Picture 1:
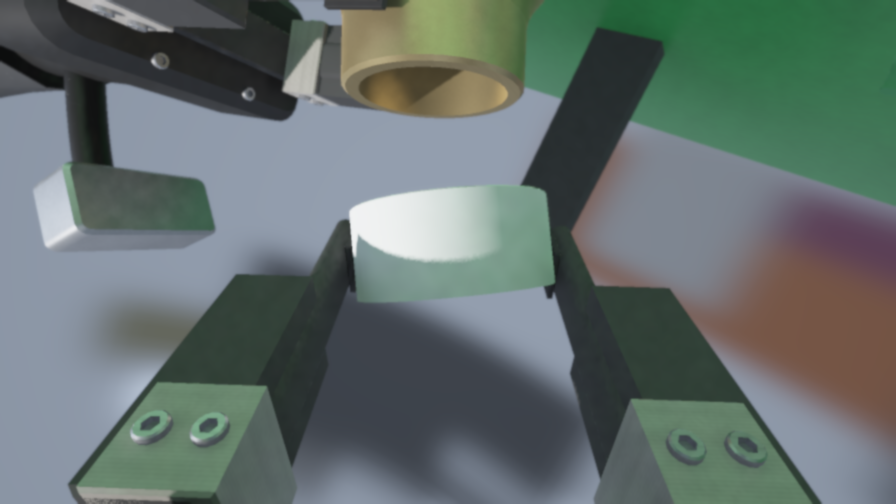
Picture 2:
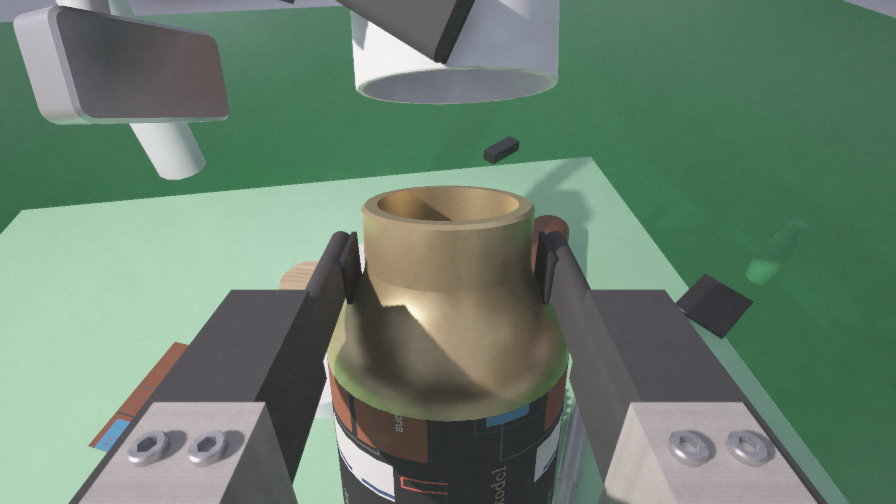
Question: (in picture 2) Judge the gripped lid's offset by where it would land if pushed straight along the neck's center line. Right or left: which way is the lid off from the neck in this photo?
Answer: It's off to the right.
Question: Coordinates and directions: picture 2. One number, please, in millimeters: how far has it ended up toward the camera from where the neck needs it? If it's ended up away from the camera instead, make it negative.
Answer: -4.4 mm
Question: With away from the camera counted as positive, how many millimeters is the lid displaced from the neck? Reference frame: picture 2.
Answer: 4.4 mm
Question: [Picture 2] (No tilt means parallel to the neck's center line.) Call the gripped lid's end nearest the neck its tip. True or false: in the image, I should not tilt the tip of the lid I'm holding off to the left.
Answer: False
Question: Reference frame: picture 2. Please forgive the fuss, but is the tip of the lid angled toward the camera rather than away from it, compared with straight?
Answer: Yes
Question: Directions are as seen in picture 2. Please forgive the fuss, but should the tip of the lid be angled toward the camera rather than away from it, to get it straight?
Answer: No
